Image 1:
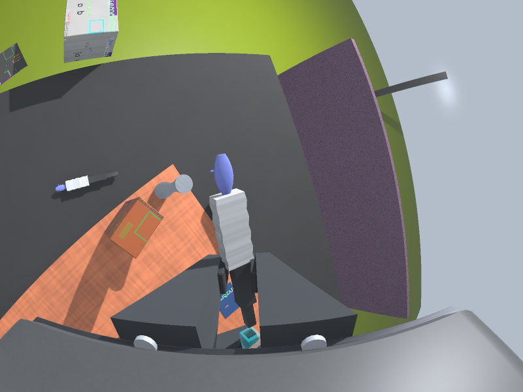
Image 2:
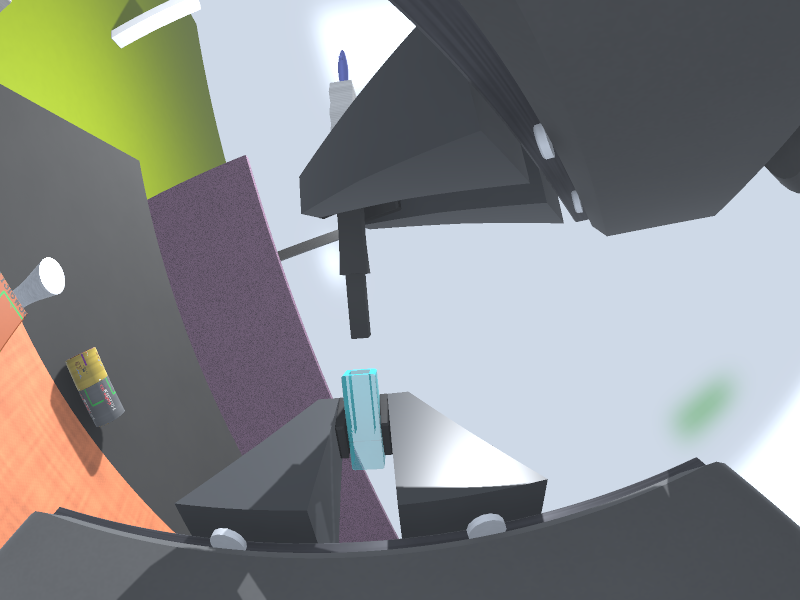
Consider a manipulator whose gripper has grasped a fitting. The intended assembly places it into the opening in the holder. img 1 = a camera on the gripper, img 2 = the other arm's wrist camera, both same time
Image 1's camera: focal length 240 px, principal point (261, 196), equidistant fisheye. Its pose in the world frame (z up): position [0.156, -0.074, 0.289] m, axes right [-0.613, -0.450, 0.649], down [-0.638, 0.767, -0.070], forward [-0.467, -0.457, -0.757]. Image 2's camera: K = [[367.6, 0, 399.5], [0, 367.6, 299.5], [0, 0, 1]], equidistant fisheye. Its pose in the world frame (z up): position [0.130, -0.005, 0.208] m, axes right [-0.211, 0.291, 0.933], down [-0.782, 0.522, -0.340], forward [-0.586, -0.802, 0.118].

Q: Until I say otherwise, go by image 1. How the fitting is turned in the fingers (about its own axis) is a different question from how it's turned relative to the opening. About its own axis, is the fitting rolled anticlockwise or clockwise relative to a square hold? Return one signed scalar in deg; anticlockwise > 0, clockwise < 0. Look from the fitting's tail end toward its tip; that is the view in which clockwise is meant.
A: 32
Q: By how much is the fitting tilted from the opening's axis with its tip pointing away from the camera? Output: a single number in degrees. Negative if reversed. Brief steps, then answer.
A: If it were straight, the fitting would be seen about 41° from end-on
It's seen about 41° from end-on
Its tail end leans 41 - 41 = 0°
Final answer: 0
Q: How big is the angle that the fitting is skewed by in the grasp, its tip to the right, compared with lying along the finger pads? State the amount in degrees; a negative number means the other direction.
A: 4
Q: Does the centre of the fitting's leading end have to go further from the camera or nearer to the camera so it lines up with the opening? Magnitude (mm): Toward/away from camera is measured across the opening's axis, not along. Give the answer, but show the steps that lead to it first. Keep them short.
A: Image 1: tip at (250, 323), opening at (249, 333)
Image 2: tip at (361, 337), opening at (359, 371)
Let g be the gap along the axis, d the offset away from image 1's camera, and s the offset to the right in image 1
s ≈ 1.1 mm
In image 1 it looks 4.6 mm out along the axis: 0.63 g + 0.78 d - 0.01 s = 4.6
In image 2 it looks 8.1 mm out along the axis: 0.98 g + 0.11 d + 0.15 s = 8.1
Solving: g = 8.2 mm, d = -0.7 mm
Final answer: Further, 0.7 mm
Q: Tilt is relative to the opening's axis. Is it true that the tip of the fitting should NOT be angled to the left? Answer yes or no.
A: no
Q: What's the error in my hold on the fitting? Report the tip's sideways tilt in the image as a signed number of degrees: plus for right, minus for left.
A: 2°
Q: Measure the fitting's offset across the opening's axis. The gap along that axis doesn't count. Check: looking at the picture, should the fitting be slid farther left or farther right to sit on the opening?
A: Farther left
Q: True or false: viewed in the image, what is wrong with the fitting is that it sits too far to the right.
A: True
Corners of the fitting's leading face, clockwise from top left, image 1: (244, 323), (251, 319), (256, 324), (248, 328)
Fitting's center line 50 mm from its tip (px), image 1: (232, 230)
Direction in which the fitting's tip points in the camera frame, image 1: [0.10, 0.94, 0.34]
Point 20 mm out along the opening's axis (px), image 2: (351, 288)
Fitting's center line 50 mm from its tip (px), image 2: (346, 136)
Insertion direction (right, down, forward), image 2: [0.08, 1.00, 0.00]
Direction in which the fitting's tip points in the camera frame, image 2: [0.08, 1.00, 0.03]
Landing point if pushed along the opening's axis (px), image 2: (364, 371)
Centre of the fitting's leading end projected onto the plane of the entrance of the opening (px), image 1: (252, 334)
